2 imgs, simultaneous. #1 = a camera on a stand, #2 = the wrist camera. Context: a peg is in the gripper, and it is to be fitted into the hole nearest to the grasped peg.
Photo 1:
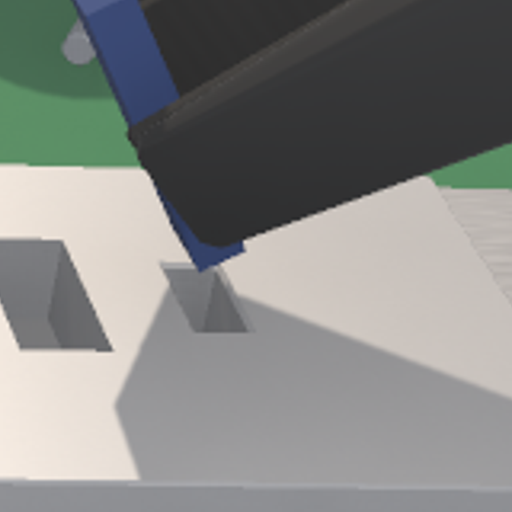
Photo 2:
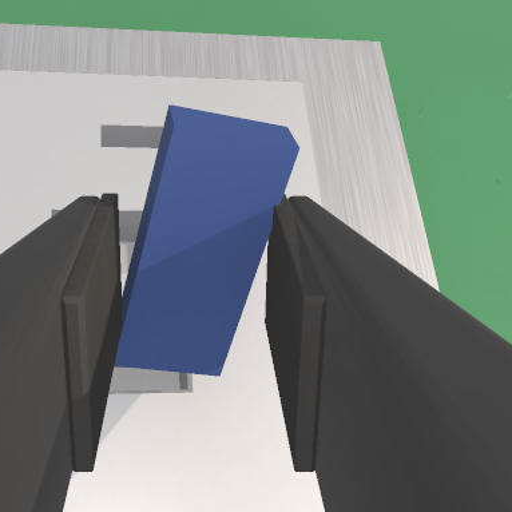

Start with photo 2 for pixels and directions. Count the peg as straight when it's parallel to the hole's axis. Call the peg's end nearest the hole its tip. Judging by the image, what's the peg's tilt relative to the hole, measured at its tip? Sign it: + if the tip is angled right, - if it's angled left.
-3°
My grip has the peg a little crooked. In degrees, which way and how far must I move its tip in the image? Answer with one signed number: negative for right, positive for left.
-3°
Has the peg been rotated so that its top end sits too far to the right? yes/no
yes
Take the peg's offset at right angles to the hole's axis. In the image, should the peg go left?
Yes
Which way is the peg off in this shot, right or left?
It's off to the right.
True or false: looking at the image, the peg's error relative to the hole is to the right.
True
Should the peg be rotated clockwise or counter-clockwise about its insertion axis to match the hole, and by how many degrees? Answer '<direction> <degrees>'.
counter-clockwise 2
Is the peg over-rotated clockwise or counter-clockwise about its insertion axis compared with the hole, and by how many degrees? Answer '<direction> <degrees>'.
clockwise 2
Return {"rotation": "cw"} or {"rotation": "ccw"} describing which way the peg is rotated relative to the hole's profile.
{"rotation": "cw"}
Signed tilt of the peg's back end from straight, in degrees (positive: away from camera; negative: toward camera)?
+32°
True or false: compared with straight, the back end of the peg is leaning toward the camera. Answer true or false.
false
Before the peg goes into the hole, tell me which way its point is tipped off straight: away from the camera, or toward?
Toward
